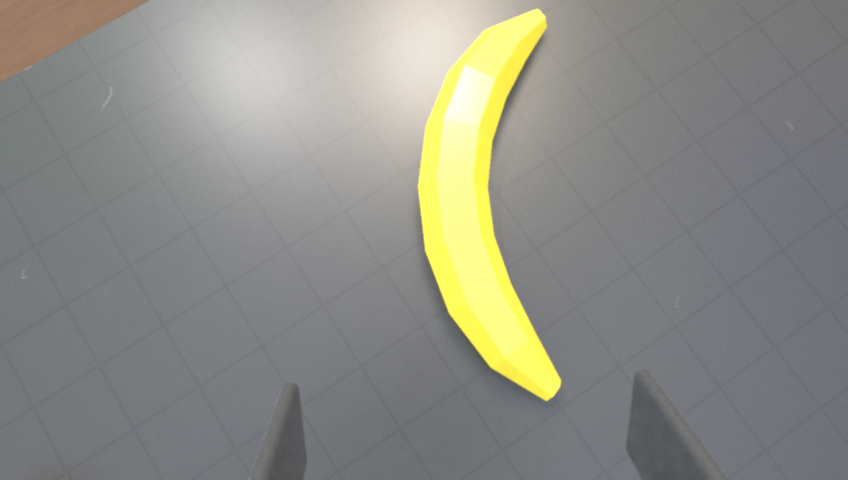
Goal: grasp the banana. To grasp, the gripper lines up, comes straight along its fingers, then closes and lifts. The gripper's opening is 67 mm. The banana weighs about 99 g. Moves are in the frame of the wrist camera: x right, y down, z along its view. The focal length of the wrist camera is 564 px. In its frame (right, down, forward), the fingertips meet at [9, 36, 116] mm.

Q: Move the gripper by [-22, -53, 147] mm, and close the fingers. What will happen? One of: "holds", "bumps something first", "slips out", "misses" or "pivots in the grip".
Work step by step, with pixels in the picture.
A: Open fingertips: [324, 206] and [468, 202]
Their height above the table: 13 mm
Way in: a finger hits the banana at [477, 237].
Answer: bumps something first

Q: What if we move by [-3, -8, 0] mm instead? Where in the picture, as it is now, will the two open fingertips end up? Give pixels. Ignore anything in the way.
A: [291, 384] and [615, 372]

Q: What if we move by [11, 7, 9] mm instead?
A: [361, 443] and [662, 431]

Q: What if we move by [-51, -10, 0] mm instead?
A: [54, 374] and [381, 362]

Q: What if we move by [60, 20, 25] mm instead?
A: [564, 472] and [830, 461]
